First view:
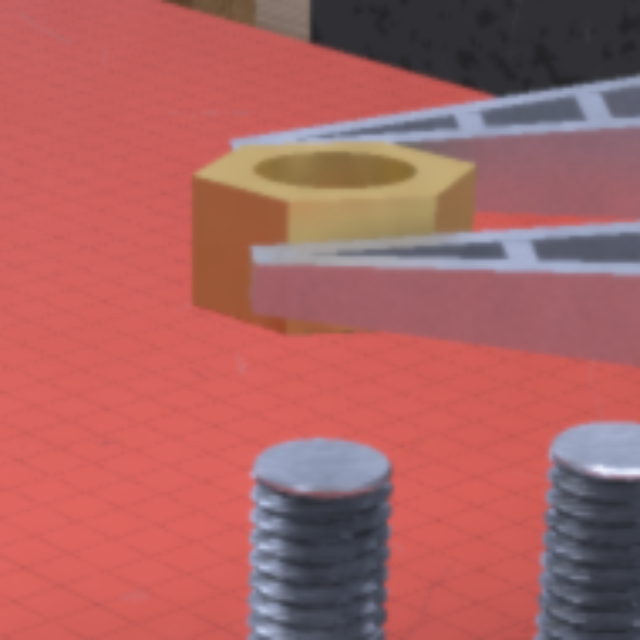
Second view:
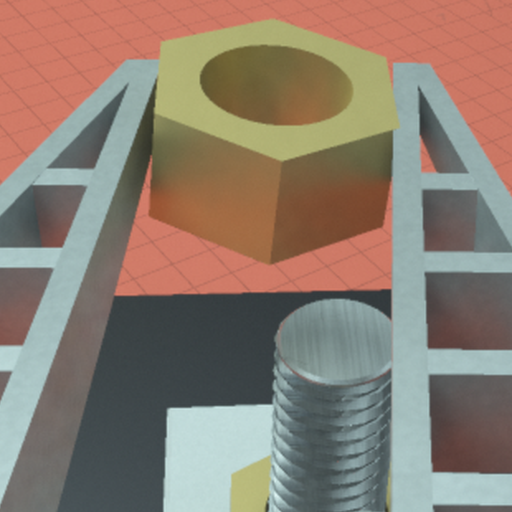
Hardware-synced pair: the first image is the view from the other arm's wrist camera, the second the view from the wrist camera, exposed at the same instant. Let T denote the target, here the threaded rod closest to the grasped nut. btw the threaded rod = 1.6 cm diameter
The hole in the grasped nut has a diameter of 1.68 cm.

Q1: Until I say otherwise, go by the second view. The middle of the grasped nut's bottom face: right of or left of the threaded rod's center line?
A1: left
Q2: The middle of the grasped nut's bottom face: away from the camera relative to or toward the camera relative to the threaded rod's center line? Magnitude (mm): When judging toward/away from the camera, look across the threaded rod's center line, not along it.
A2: away, 1 mm
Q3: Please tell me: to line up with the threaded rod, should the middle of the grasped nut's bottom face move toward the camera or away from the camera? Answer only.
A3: toward
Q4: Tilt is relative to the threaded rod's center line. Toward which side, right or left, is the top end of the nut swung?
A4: right
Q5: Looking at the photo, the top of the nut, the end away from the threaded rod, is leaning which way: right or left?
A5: right
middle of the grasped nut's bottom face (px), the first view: (331, 300)
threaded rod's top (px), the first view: (323, 462)
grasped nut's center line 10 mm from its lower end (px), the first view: (334, 204)
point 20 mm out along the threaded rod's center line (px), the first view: (330, 287)
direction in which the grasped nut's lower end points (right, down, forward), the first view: [0.01, 0.91, 0.42]
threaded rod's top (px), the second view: (339, 337)
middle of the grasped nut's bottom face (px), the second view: (266, 184)
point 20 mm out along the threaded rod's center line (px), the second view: (348, 207)
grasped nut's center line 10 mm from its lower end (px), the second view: (274, 111)
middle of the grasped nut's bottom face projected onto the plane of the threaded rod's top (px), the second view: (261, 328)
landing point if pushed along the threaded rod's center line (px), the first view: (323, 495)
